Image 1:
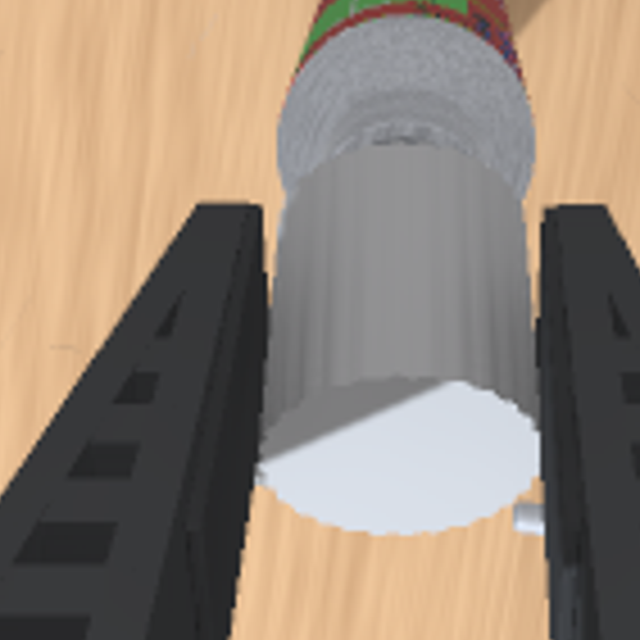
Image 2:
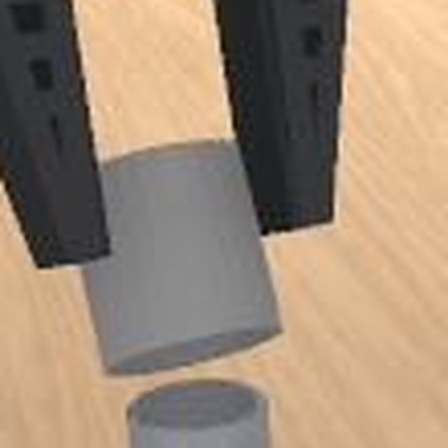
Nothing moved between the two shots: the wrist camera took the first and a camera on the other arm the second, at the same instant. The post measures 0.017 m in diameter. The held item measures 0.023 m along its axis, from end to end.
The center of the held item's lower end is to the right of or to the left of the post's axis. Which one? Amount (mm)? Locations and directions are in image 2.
right, 0.2 mm
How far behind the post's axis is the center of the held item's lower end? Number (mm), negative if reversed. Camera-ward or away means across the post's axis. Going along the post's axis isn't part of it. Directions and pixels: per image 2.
-0.6
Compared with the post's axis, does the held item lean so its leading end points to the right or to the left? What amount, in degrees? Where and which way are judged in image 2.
right, 9°
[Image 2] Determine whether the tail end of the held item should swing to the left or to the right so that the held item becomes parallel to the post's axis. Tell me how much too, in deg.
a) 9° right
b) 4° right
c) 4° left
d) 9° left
a
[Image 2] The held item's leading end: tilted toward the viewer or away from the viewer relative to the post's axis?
toward
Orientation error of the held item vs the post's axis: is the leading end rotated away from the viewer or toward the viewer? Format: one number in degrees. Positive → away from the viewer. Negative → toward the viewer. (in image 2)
-28
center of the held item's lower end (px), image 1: [402, 227]
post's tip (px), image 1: [403, 208]
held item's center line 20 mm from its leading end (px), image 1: [402, 425]
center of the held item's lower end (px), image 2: [194, 352]
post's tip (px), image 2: [197, 403]
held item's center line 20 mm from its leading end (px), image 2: [155, 192]
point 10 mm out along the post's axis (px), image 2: [191, 325]
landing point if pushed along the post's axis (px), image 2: [198, 405]
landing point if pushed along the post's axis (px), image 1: [403, 201]
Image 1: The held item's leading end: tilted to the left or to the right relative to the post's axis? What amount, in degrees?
left, 2°
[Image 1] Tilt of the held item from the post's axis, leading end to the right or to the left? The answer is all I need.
left
